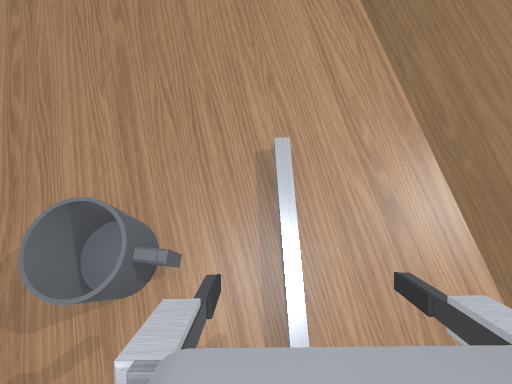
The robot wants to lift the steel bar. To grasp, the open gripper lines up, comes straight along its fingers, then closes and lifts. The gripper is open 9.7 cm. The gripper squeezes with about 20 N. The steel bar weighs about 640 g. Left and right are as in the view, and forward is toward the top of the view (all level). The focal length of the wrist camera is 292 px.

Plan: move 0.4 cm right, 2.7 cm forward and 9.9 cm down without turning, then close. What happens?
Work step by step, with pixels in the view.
Open fingertips: (240, 252) and (346, 251)
Their height above the table: 2.8 cm
Way in: clear.
Between the pads: nothing. They close 0.3 cm short of it.
Answer: The fingers miss it, and close on air.
